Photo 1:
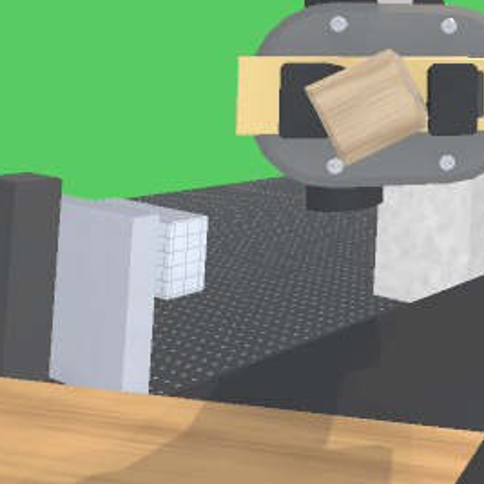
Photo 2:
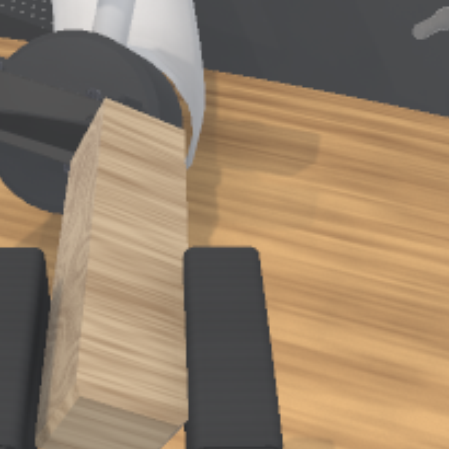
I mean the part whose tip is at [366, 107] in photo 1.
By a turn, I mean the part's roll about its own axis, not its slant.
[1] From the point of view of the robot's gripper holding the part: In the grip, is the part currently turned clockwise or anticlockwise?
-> Clockwise
